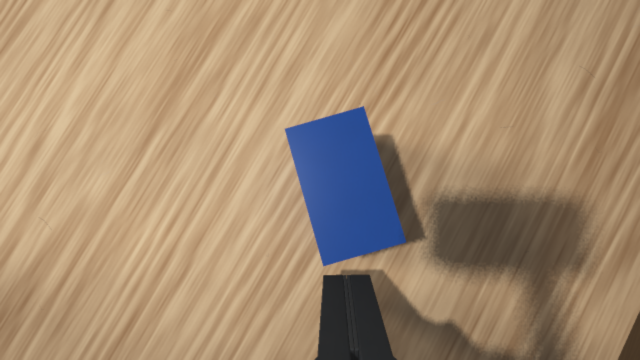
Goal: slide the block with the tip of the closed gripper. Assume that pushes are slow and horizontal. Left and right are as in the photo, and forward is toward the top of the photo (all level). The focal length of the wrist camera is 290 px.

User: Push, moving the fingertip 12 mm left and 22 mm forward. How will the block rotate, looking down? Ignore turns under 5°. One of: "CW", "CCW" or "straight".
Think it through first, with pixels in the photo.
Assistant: The push goes from (346, 288) to (322, 242).
In the photo, it goes mostly up.
The center of mass is at (340, 188).
The push's line passes left of the center of mass.
Pushing up, left of the center of mass, turns it clockwise.
Answer: CW

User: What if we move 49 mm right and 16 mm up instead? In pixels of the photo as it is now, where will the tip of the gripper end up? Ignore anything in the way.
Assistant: (459, 298)

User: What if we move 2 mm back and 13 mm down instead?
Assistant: (344, 286)

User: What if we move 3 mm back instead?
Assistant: (346, 294)
